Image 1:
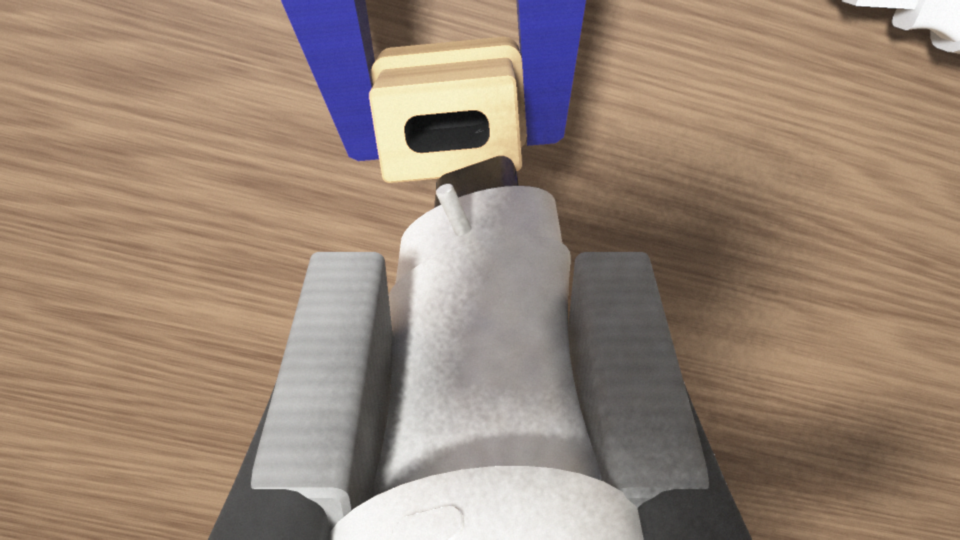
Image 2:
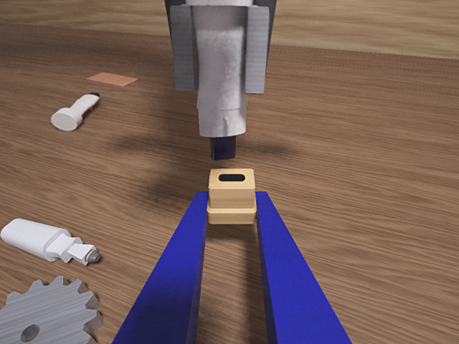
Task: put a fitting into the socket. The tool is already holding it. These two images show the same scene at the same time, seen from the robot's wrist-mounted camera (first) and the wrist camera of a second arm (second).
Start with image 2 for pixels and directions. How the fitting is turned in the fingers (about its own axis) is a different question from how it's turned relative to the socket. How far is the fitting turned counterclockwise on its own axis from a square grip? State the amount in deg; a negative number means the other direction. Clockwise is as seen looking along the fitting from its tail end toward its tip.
21
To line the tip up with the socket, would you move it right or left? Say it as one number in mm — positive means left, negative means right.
-4
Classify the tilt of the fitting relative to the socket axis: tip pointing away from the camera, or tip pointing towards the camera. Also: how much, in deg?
towards, 9 degrees
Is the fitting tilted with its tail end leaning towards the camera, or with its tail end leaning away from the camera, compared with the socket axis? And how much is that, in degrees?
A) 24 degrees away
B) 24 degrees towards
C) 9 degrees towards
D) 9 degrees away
D
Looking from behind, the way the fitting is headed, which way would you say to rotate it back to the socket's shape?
Clockwise.
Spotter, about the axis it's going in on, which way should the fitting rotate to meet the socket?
Clockwise
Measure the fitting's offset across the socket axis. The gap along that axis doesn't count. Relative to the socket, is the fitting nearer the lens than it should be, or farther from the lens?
Farther
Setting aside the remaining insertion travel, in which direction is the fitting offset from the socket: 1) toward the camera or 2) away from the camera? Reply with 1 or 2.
2
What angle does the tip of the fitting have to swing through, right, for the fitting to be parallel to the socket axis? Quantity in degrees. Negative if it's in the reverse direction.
1
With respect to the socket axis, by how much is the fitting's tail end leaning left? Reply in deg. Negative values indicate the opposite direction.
-1
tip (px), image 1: (476, 177)
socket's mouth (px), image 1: (447, 131)
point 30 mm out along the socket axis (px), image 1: (436, 212)
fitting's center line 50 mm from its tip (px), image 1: (479, 471)
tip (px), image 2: (223, 157)
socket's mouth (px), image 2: (231, 177)
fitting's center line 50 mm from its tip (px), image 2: (221, 32)
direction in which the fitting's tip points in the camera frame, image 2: [-0.01, 0.86, 0.51]
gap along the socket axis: 8 mm
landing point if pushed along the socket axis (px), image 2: (223, 171)
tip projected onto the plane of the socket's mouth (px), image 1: (476, 158)
